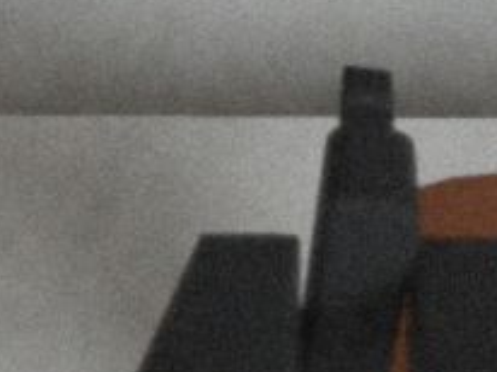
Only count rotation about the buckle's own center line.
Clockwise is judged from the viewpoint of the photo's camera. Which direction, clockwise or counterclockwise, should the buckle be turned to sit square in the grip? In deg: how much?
counterclockwise, 7.5°
